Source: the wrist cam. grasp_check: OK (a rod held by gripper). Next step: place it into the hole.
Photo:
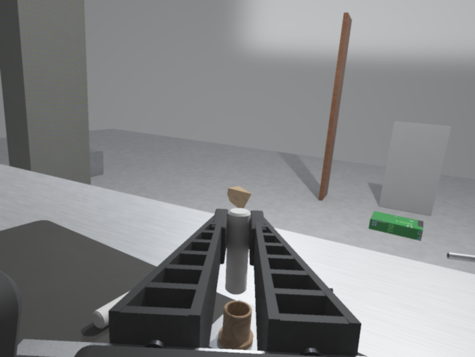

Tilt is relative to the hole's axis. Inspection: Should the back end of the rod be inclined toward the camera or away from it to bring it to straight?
The back end should be inclined 2° toward the camera.
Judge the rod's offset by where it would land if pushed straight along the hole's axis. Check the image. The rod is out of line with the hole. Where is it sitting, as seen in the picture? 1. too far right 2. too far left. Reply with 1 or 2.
2
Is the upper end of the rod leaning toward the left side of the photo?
Yes
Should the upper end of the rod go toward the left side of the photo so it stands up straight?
No
